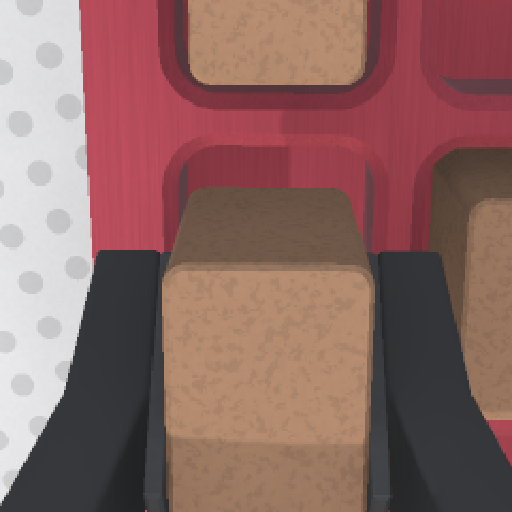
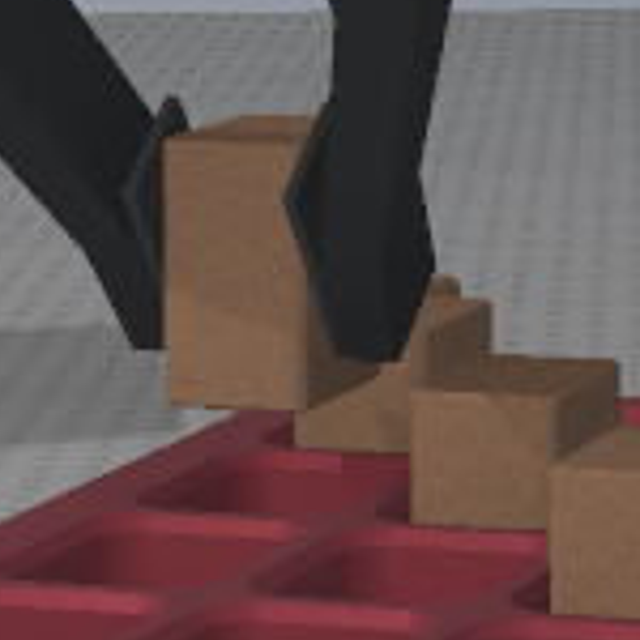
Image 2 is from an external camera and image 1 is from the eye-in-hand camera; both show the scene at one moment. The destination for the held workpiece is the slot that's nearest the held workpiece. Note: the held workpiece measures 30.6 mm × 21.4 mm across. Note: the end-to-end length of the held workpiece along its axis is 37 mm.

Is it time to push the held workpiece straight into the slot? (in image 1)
Yes. It's lined up and straight, so slide it straight in.
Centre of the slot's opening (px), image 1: (275, 276)
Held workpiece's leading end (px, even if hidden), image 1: (268, 299)
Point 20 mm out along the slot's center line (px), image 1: (275, 321)
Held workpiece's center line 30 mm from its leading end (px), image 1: (268, 382)
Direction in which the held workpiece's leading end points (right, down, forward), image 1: [0.01, -0.36, 0.93]
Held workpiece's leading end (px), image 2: (275, 390)
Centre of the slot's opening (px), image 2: (280, 482)
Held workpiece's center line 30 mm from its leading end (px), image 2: (273, 178)
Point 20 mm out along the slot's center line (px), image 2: (278, 340)
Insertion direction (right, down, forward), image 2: [0.01, 1.00, 0.07]
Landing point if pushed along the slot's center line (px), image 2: (276, 480)
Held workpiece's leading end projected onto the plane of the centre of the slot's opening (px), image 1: (269, 272)
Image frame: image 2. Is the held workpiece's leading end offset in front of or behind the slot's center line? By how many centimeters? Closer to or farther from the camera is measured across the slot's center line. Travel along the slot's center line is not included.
Behind, 0.1 cm
